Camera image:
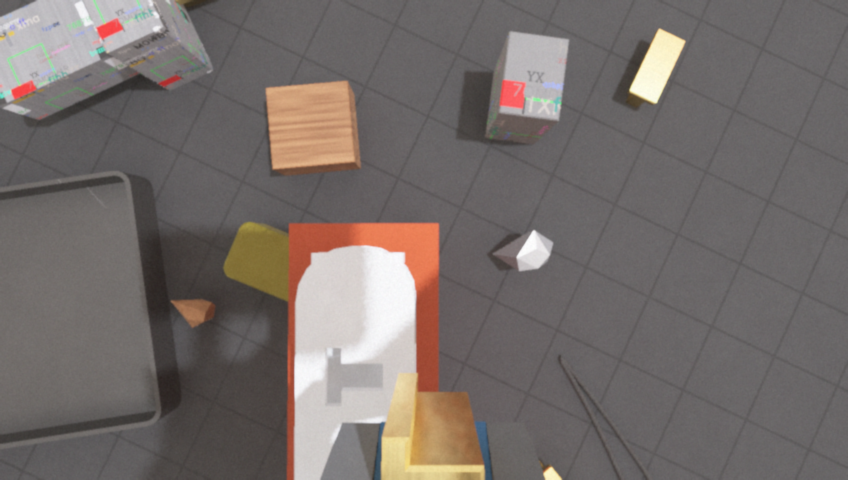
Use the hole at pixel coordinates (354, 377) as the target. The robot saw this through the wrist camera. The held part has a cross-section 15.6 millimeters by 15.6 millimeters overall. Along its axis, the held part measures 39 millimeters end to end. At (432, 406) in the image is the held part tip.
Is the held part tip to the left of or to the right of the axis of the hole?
right
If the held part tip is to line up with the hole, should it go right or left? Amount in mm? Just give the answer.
20.9 mm left
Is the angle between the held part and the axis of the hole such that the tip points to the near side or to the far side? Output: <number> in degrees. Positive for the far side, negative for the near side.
0
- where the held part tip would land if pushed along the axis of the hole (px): (432, 380)
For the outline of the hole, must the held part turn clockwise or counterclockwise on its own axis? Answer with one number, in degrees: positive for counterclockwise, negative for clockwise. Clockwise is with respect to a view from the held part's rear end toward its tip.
0
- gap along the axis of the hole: 22.0 mm
